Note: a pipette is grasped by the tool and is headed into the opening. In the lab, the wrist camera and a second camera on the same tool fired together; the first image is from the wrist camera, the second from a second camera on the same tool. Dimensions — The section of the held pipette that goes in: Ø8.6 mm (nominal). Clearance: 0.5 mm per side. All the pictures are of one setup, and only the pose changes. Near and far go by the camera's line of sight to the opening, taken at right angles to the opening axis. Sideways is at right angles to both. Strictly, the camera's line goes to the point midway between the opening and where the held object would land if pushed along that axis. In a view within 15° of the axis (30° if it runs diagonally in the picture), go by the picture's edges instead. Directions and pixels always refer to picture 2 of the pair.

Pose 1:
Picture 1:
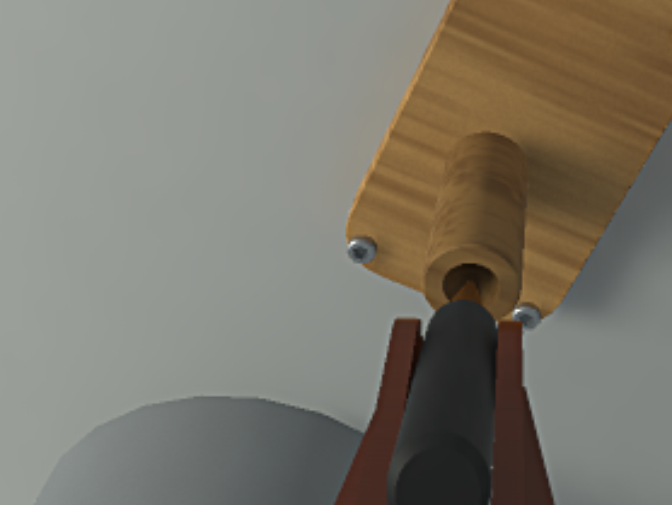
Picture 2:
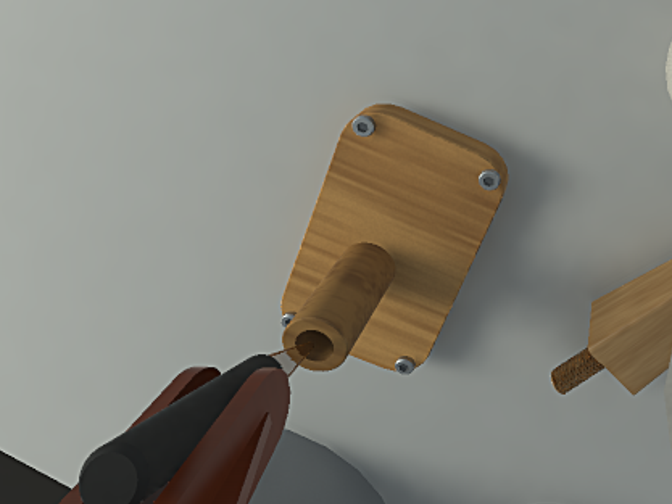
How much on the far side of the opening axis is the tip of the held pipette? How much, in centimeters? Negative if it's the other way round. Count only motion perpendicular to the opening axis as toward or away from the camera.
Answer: -0.12

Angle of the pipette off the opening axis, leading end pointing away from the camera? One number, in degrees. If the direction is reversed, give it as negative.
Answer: +22

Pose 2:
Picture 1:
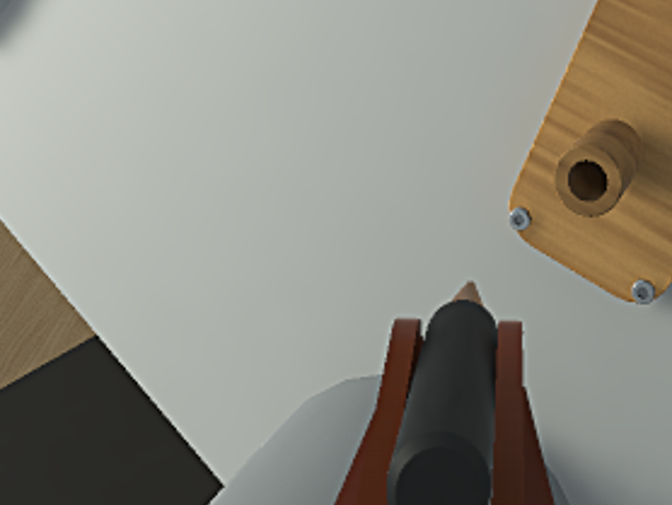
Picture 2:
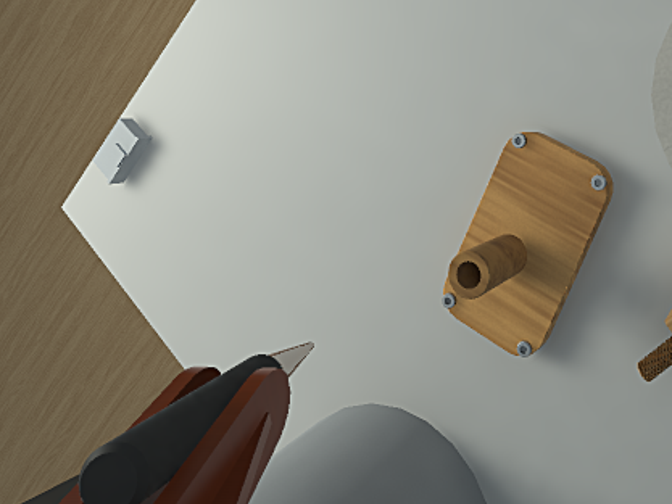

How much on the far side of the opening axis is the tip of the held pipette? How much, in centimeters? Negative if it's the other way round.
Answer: +0.37

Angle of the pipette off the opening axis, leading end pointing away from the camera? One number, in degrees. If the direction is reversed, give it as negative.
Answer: +16

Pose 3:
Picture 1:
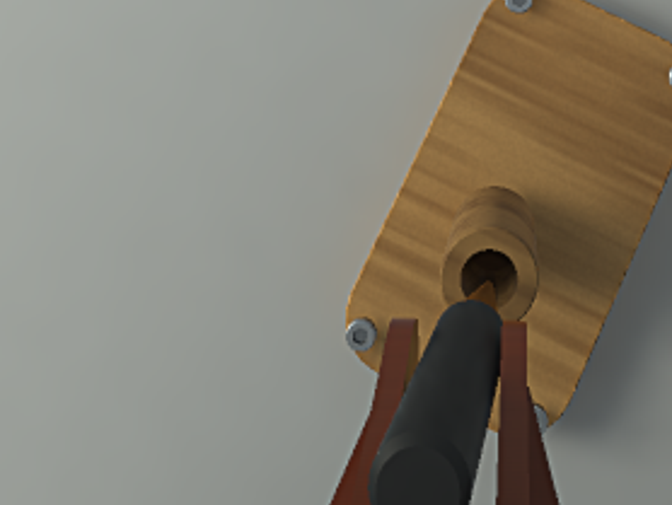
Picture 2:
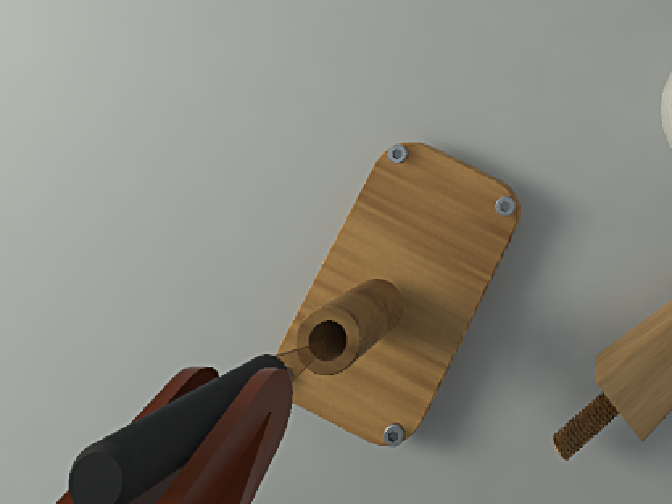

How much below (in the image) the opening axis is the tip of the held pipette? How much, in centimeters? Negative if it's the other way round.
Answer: +0.03

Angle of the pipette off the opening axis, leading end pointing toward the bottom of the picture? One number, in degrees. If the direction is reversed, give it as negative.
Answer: 0
